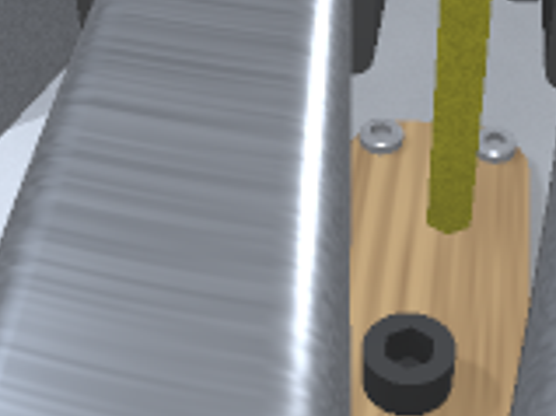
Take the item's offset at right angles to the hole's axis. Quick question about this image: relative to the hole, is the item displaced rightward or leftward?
It's displaced rightward.
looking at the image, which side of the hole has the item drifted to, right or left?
right
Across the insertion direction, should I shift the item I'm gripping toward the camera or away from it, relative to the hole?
I should shift it toward the camera.
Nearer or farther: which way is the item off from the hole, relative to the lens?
Farther
